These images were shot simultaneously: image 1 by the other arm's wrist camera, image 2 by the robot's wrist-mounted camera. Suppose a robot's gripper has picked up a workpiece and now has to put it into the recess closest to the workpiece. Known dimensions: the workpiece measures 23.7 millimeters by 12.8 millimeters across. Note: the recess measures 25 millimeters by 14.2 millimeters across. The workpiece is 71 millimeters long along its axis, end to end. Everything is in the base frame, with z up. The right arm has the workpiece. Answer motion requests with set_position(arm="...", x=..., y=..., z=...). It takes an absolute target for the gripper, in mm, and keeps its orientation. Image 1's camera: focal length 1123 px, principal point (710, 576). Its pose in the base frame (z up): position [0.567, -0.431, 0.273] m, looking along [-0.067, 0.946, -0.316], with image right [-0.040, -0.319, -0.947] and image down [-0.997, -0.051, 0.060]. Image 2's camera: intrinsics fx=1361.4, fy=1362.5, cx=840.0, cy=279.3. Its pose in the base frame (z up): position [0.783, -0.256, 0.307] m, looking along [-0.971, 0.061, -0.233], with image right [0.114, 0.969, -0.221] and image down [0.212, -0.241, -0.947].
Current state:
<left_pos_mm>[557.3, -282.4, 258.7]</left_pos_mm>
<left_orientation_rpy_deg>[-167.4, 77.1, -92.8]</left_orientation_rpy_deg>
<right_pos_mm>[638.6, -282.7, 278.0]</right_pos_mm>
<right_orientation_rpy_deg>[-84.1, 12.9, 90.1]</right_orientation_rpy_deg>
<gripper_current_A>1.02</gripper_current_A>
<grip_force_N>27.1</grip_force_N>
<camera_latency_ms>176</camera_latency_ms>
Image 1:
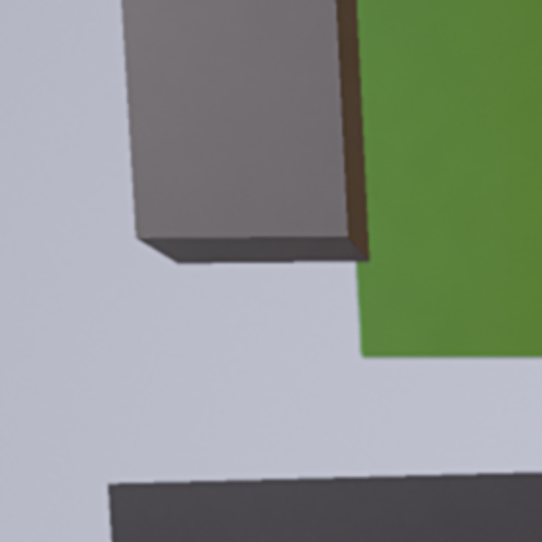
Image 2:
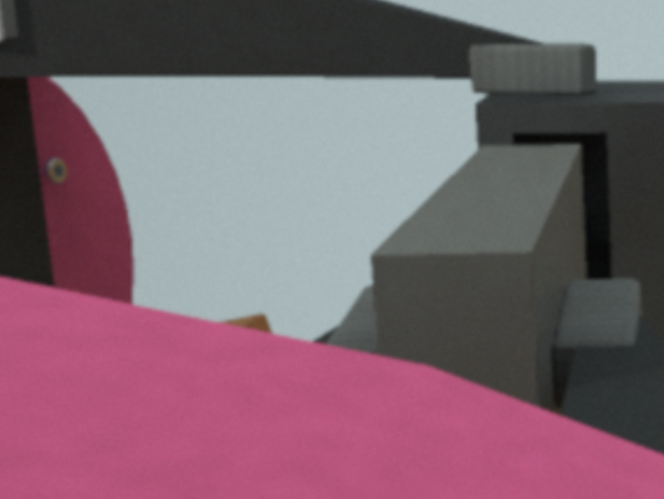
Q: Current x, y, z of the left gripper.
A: [557.3, -282.4, 258.7]
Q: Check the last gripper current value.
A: 1.02 A
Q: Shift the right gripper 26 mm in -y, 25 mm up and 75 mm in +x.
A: set_position(arm="right", x=713.6, y=-308.7, z=303.0)
